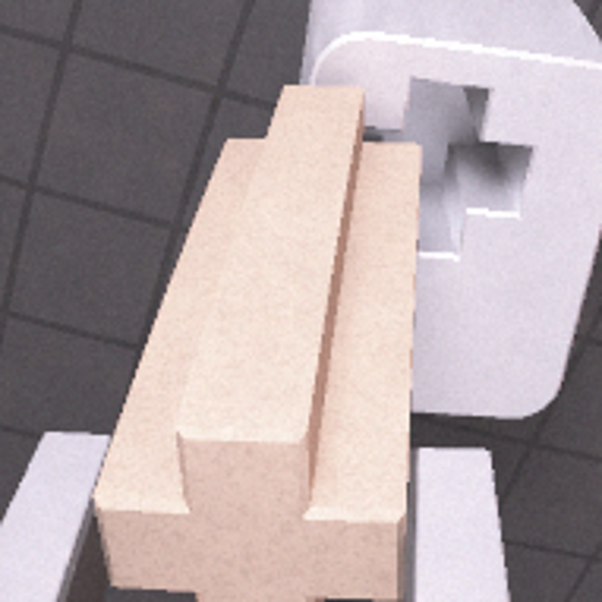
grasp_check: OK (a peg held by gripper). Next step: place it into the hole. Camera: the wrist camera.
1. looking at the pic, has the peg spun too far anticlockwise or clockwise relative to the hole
anticlockwise

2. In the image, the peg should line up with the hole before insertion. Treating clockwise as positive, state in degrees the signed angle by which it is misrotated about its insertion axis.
-7°

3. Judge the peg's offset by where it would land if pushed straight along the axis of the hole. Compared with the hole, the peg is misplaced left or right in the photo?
Left

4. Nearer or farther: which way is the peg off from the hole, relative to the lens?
Nearer

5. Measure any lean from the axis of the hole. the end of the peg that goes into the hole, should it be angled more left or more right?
left

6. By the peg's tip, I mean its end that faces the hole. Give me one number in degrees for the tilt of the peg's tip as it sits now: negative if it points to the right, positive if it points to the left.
-6°

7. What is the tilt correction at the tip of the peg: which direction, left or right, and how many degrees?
Left, 6°

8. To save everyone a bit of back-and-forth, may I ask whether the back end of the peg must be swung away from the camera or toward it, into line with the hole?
Away

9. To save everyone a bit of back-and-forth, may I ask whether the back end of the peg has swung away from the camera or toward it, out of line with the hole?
Toward
